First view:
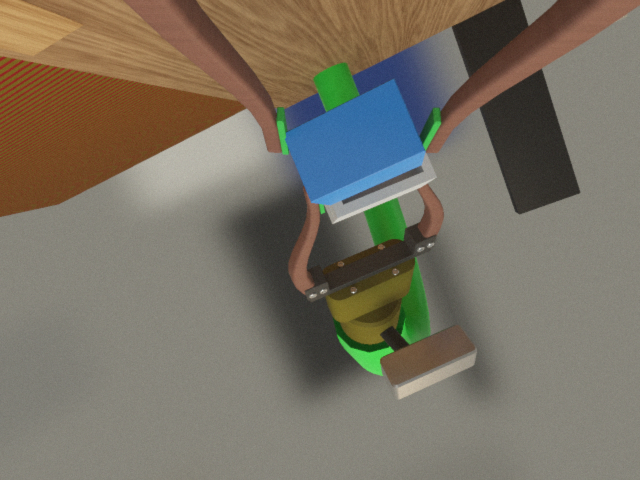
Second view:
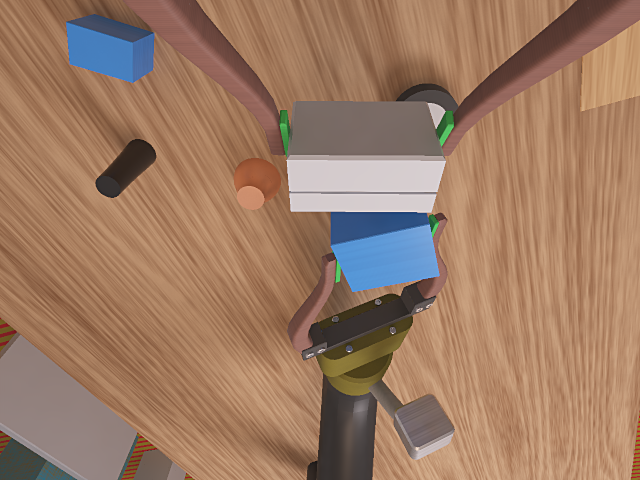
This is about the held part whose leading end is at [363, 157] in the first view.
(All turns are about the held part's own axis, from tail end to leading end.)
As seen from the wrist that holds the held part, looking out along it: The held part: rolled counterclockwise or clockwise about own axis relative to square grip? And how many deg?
counterclockwise, 23°
